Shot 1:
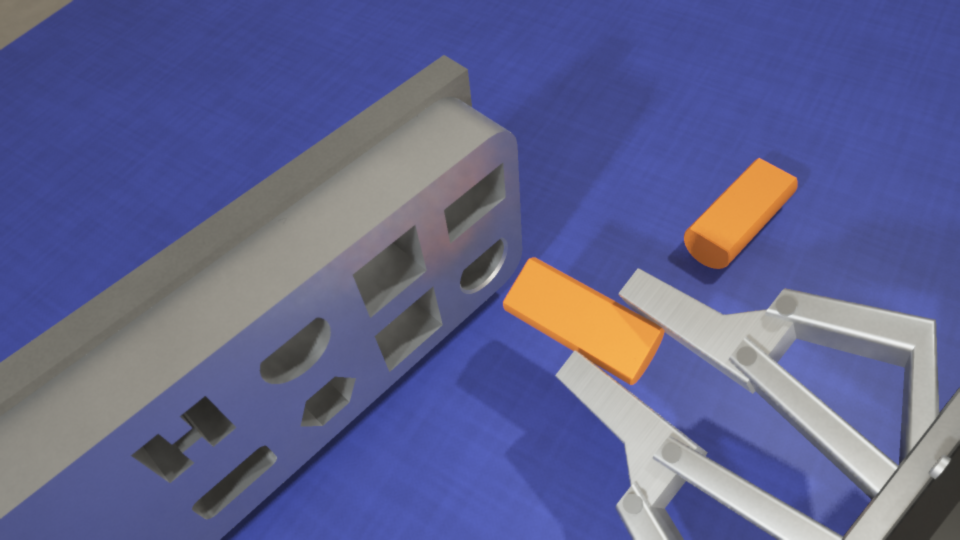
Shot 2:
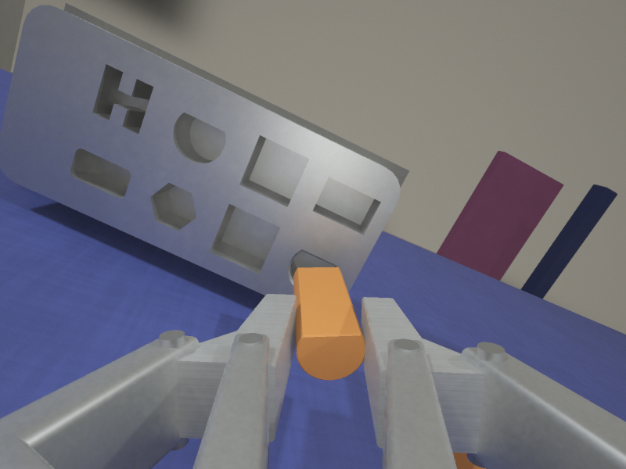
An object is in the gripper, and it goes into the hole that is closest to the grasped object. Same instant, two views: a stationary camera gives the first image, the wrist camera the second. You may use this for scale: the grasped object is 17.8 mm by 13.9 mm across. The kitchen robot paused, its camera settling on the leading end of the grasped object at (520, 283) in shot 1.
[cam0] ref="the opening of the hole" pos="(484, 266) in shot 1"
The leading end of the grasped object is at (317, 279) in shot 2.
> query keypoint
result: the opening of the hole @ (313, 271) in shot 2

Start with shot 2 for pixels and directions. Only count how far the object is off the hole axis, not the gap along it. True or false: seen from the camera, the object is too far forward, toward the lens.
True
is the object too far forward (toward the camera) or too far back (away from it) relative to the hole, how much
too far forward, 2.5 mm
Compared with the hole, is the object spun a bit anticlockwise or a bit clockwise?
anticlockwise
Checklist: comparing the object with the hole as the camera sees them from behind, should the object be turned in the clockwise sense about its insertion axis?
Yes
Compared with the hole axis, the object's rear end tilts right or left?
right
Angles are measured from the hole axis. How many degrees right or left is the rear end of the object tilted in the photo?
7° right.
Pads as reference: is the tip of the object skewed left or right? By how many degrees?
7° left
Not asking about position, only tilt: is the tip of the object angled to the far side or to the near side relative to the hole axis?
near side
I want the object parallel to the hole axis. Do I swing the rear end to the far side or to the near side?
near side
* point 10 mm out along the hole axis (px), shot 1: (508, 284)
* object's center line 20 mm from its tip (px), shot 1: (578, 317)
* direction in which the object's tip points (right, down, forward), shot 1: [-0.80, -0.46, 0.39]
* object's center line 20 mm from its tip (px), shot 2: (323, 307)
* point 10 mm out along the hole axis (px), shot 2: (312, 281)
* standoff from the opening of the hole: 13.8 mm
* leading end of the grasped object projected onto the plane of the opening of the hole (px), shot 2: (319, 266)
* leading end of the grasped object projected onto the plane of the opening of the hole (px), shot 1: (486, 258)
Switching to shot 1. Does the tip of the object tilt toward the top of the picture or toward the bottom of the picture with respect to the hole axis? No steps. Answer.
down
